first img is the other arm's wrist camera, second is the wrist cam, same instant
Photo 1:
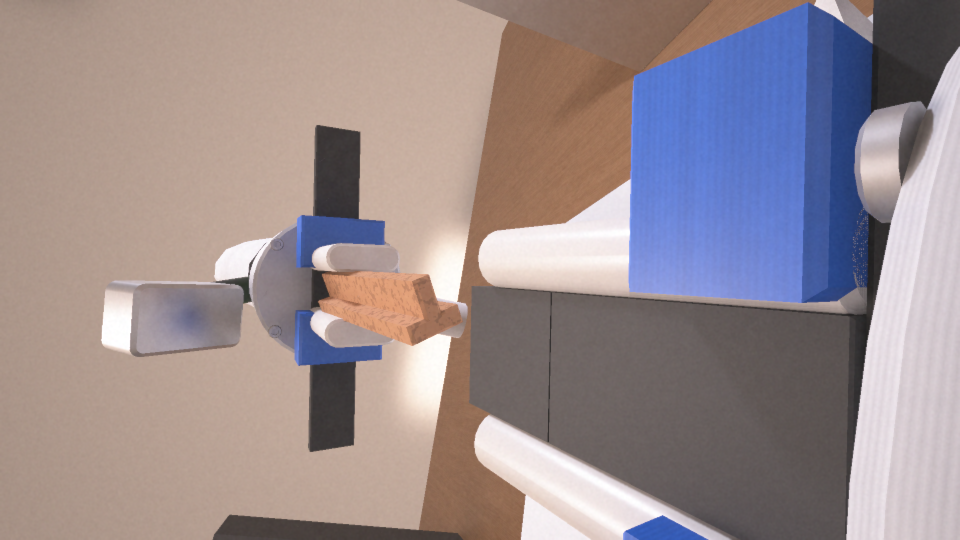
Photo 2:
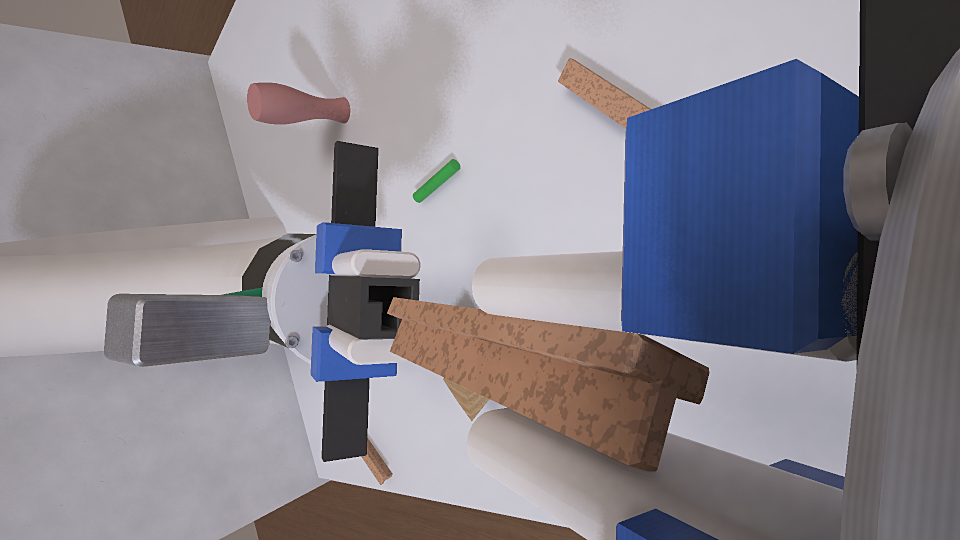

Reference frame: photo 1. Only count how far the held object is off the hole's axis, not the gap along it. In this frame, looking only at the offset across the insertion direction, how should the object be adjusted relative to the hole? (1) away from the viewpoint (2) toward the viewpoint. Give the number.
1

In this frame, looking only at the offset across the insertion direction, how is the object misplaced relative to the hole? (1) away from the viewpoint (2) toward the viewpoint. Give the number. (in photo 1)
2

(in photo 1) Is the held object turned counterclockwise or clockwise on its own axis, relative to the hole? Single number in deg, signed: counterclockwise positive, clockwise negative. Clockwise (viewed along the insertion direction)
-21

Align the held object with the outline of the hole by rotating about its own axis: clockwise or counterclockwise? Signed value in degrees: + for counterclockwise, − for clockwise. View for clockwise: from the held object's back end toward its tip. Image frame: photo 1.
21

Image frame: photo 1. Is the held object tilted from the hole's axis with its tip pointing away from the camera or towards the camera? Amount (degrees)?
0°

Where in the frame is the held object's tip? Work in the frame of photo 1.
(431, 306)

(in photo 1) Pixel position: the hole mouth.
(517, 340)

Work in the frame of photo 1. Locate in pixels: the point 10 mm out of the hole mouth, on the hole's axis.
(485, 333)

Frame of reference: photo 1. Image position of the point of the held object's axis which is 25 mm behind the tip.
(388, 298)

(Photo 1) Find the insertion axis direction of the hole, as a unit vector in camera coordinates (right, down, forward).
[0.53, 0.01, -0.85]

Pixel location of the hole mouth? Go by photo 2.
(390, 308)

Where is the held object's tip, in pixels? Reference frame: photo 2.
(405, 329)

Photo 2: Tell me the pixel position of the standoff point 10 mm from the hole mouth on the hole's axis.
(401, 310)

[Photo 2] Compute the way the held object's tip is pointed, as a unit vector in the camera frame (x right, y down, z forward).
[-0.48, 0.01, 0.88]

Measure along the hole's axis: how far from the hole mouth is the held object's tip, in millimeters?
26 mm

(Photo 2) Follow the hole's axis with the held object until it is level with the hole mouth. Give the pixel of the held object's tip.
(377, 320)

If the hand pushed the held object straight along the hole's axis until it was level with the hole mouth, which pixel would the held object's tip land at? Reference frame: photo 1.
(498, 318)

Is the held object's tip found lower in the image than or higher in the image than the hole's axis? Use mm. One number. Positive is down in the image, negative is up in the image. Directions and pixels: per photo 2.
5

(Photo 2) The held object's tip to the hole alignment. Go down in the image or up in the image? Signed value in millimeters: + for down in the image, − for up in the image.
-5
